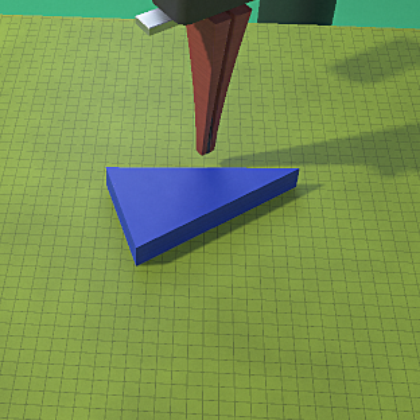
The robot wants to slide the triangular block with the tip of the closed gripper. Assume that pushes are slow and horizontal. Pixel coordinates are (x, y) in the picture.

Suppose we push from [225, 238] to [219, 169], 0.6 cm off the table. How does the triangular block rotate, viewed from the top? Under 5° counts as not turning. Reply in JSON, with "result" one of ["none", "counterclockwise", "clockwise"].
{"result": "counterclockwise"}
